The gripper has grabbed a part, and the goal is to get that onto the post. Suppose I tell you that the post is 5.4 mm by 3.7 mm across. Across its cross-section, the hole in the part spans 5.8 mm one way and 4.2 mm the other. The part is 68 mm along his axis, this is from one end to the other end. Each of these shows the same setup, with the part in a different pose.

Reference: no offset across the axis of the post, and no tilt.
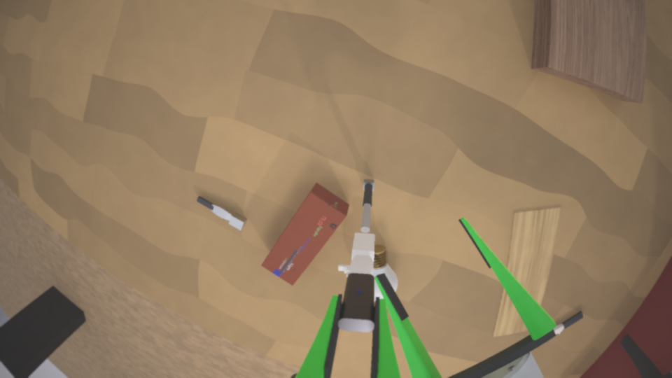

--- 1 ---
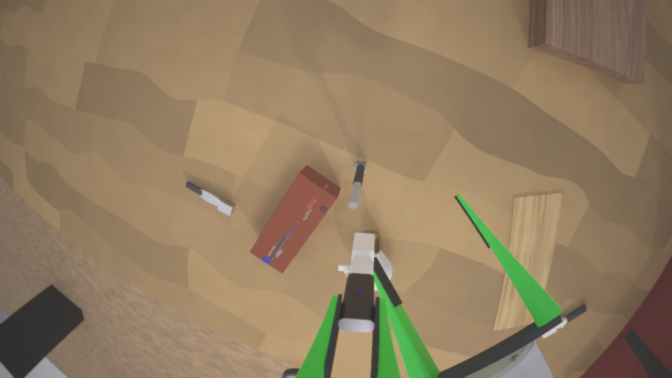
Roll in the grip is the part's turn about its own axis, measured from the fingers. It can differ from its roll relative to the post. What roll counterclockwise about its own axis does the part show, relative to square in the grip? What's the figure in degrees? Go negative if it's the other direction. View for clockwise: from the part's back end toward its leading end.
0.0

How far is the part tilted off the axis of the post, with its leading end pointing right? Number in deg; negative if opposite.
0.0

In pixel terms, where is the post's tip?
(353, 205)

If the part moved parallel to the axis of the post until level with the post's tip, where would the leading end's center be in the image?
(364, 234)

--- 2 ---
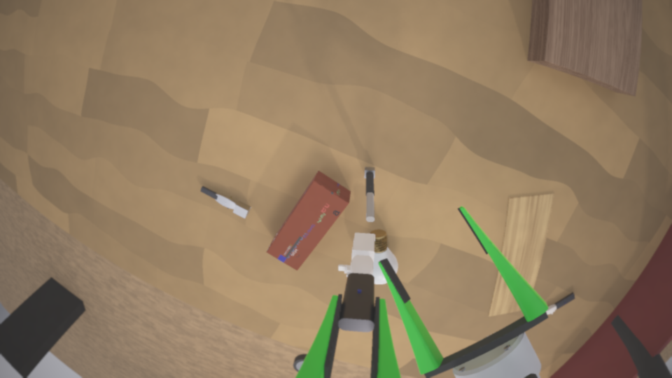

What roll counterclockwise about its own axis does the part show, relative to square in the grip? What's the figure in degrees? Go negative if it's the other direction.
0.0

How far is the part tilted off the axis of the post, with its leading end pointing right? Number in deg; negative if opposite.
1.4

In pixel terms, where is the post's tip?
(370, 219)

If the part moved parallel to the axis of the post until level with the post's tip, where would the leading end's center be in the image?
(364, 218)

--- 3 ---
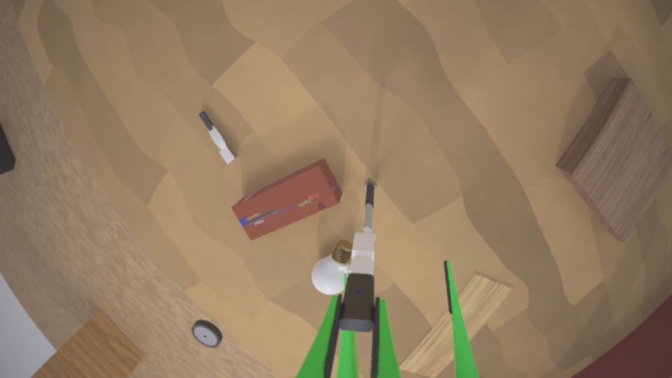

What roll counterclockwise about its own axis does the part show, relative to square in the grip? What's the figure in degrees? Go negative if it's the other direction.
0.0

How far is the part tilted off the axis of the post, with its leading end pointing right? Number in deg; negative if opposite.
0.0

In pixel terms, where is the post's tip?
(367, 230)

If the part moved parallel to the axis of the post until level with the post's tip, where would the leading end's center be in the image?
(365, 228)

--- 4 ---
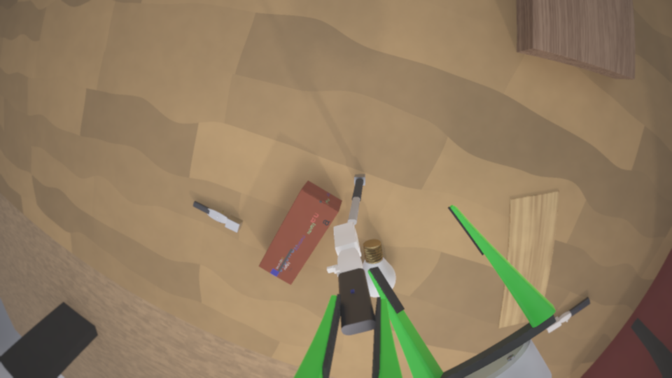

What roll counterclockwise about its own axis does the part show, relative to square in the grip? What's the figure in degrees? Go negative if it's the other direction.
17.2

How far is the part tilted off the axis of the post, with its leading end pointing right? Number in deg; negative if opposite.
-10.8

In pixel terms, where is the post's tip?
(352, 222)

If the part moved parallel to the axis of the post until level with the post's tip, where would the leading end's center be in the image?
(347, 219)

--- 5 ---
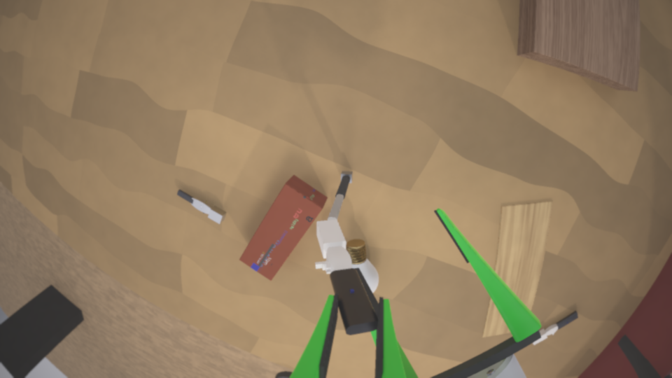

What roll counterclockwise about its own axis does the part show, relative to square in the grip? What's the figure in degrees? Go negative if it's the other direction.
-1.6

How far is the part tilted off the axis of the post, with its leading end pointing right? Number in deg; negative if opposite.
-21.6

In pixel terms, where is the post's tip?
(332, 220)

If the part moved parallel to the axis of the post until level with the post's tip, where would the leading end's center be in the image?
(329, 219)

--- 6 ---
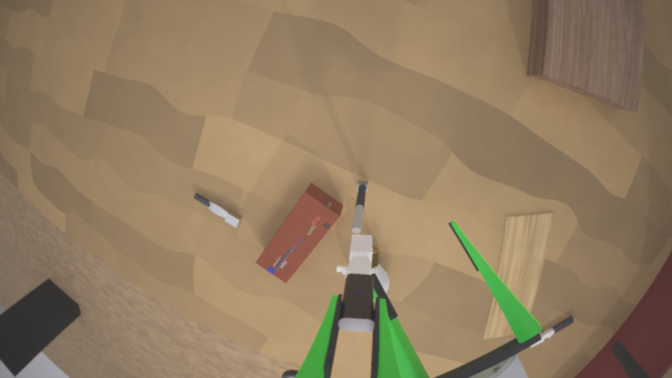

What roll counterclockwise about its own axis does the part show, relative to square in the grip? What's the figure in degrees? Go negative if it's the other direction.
0.0

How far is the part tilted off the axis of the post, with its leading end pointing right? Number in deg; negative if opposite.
-1.3

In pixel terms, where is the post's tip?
(356, 230)

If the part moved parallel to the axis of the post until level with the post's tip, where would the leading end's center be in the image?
(363, 228)

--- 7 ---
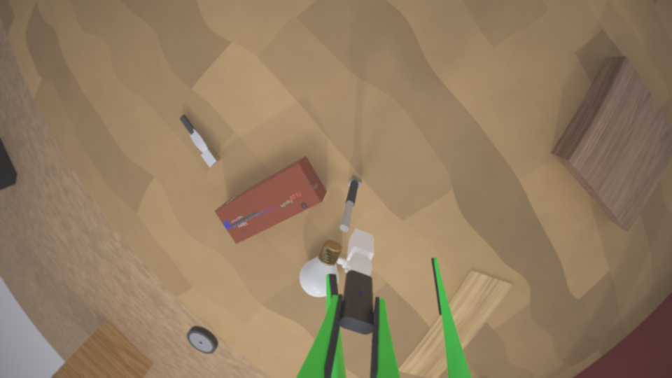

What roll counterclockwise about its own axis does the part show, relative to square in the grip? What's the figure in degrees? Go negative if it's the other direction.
-20.4

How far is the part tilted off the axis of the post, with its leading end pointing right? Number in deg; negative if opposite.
-1.9

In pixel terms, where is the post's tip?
(344, 228)

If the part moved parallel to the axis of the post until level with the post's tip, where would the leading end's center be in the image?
(361, 234)
